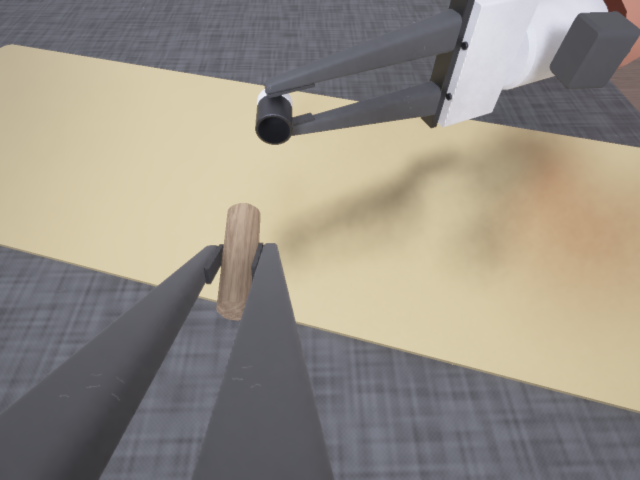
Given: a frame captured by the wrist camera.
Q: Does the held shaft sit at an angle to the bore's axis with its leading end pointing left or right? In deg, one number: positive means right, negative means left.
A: 0
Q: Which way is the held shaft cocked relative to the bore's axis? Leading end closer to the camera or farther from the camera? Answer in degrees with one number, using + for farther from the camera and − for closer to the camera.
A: -1
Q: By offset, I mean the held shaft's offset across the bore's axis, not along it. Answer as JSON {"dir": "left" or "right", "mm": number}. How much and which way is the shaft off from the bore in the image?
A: {"dir": "left", "mm": 11.9}
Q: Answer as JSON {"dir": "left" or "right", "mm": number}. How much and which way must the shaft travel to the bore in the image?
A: {"dir": "right", "mm": 11.9}
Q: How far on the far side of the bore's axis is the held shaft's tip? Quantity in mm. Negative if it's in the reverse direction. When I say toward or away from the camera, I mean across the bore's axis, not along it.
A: 2.5
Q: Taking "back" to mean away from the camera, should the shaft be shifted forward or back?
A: forward
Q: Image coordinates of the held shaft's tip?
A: x=244, y=210
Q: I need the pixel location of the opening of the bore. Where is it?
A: x=274, y=130
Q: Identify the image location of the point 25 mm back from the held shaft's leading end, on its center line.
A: x=240, y=256
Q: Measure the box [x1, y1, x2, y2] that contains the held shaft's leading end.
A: [232, 202, 256, 218]
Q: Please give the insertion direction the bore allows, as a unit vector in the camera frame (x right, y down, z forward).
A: [-0.05, -0.80, 0.60]
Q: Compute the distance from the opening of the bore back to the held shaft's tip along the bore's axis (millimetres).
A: 56.6
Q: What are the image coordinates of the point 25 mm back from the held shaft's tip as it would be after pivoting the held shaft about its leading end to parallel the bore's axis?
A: x=240, y=256
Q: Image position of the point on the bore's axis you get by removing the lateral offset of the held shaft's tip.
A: x=271, y=209
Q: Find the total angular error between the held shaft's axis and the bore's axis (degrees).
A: 1
